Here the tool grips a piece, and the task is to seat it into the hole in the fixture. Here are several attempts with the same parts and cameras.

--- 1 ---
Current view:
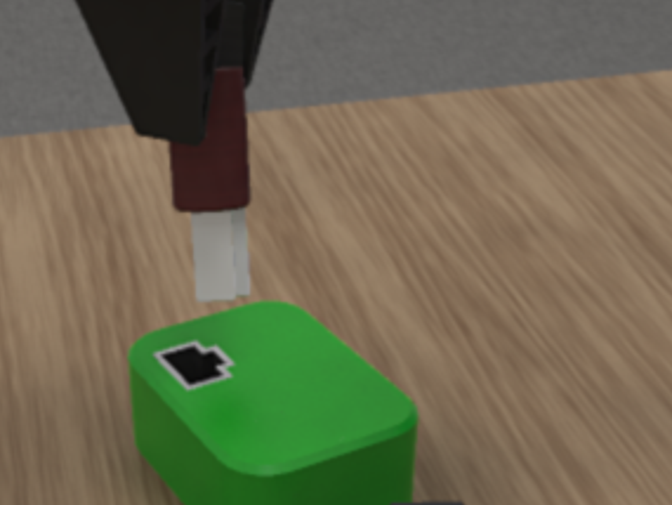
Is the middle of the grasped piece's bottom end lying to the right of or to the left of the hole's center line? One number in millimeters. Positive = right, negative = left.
5

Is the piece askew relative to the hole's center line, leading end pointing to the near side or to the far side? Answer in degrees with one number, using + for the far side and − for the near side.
-17.5

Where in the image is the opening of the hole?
(192, 365)

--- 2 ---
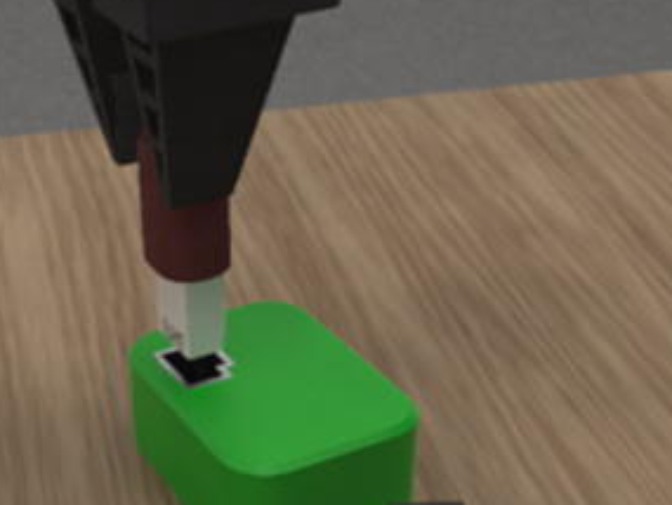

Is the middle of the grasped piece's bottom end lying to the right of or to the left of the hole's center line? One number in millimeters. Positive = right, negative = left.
0

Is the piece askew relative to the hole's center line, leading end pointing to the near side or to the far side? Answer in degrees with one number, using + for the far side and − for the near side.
0.0

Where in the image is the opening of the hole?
(192, 365)

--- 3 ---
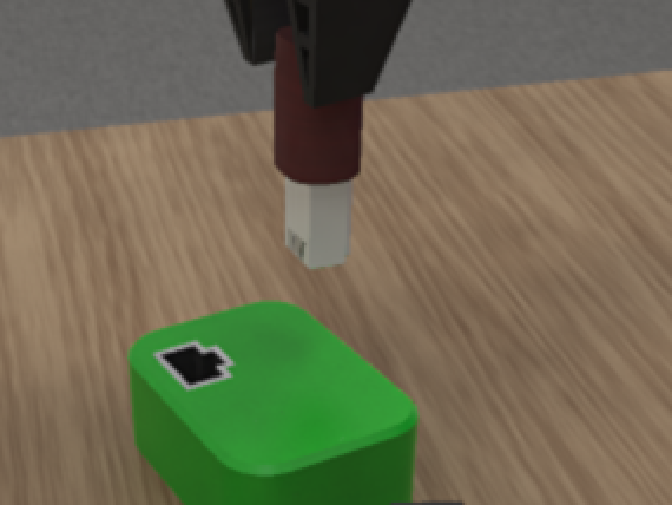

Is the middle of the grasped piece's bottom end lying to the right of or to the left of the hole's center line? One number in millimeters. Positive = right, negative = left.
22

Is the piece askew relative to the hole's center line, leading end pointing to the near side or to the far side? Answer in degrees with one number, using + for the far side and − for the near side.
-4.2

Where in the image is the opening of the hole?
(192, 365)

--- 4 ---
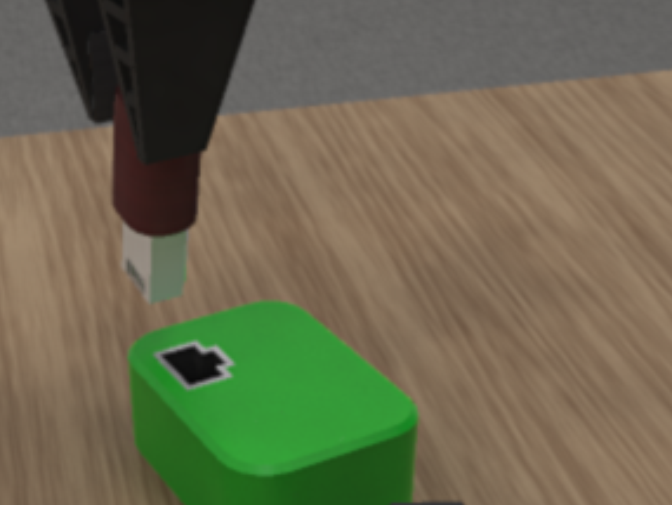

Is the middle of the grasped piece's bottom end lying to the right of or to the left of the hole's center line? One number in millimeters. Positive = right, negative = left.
-6

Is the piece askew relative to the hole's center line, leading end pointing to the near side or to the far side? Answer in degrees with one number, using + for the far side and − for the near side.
9.3

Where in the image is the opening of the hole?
(192, 365)

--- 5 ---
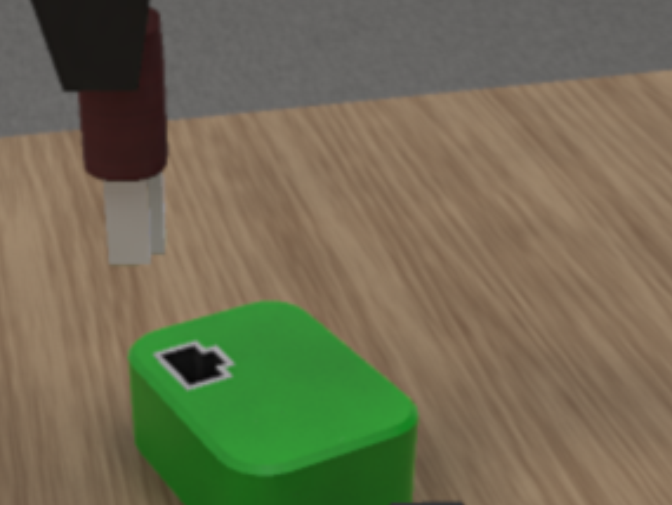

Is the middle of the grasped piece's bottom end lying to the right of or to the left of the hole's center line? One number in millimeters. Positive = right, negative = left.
-9

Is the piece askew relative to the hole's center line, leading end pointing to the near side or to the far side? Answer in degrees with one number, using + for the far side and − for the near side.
1.1

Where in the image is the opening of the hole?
(192, 365)

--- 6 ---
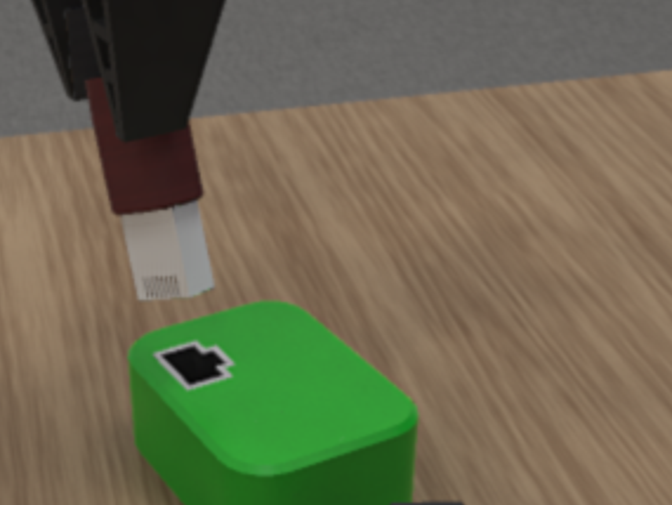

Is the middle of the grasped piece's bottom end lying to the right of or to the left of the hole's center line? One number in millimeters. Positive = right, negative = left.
-2

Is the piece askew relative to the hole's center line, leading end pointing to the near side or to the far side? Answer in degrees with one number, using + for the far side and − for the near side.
-19.2

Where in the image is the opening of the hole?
(192, 365)
